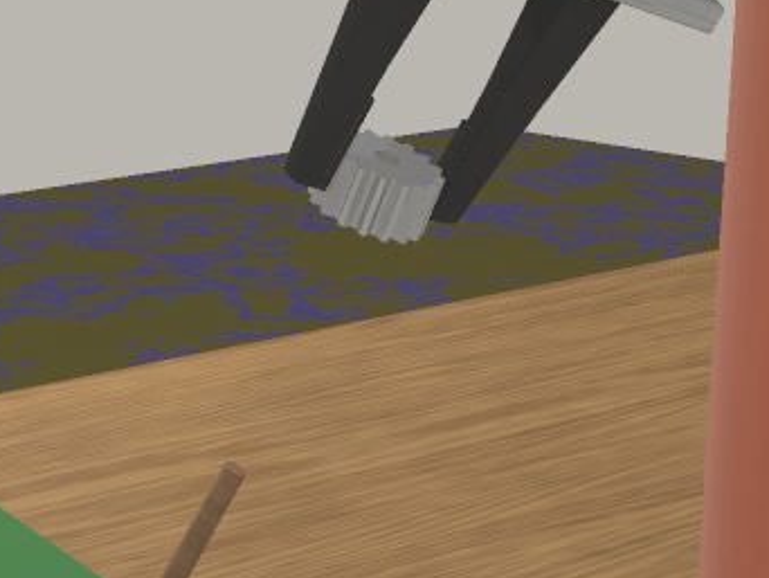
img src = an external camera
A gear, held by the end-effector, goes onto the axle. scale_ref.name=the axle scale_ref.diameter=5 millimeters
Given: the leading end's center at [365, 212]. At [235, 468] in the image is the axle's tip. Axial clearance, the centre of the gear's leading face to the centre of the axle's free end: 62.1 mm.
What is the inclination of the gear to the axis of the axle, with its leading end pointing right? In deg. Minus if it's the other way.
7
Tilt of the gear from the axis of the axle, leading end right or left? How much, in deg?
right, 7°
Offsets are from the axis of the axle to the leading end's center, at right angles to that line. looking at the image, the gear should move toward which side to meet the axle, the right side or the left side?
the right side
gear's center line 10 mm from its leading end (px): [383, 166]
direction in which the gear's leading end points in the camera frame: [-0.35, 0.79, 0.51]
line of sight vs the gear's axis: 69°
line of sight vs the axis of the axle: 66°
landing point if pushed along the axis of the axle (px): [223, 466]
